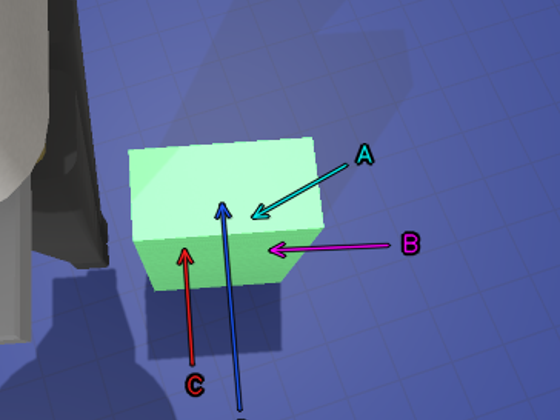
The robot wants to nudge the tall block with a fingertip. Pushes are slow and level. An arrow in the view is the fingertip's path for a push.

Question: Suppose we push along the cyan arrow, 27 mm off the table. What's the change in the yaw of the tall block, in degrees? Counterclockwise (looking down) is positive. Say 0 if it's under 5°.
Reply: 0
